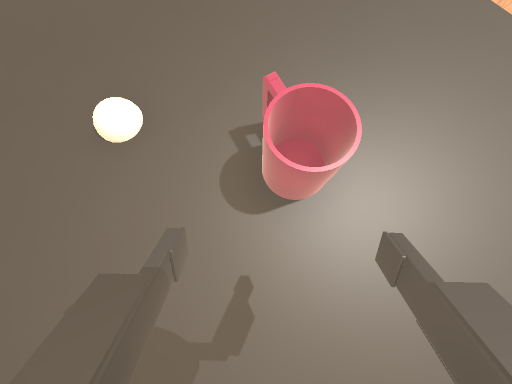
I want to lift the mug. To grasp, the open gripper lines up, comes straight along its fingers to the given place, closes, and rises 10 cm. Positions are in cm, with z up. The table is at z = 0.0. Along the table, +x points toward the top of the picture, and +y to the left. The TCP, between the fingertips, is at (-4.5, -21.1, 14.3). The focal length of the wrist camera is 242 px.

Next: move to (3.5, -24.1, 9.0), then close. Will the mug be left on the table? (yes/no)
no
